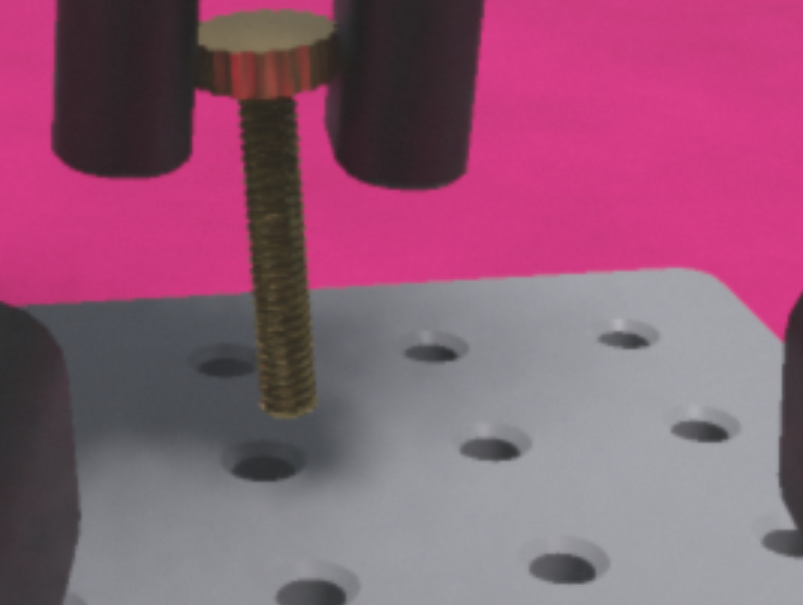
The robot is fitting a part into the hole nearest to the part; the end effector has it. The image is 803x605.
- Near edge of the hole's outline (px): (263, 475)
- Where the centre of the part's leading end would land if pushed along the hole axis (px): (287, 457)
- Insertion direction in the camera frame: [-0.07, 0.94, 0.33]
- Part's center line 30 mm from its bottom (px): (265, 73)
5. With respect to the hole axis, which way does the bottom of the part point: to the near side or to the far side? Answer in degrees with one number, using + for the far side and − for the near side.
1
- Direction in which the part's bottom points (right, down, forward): [0.02, 0.93, 0.36]
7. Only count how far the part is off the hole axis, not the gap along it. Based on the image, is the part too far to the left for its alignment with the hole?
No
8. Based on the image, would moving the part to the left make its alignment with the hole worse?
No
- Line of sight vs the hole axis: 62°
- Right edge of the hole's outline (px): (295, 460)
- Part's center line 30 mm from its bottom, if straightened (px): (299, 70)
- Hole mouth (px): (263, 460)
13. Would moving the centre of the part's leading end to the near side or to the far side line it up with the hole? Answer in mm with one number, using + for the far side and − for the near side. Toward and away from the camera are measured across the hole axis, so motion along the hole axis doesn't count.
-0.6
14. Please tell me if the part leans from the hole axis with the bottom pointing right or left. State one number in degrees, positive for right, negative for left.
5
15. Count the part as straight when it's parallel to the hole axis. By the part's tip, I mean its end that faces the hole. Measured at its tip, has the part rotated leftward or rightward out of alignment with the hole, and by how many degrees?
Rightward, 5°
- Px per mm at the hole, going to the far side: 5.5
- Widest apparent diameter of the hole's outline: 63 px
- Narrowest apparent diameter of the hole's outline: 30 px
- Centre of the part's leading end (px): (289, 405)
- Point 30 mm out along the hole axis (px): (272, 130)
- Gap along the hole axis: 5.0 mm
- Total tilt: 5°
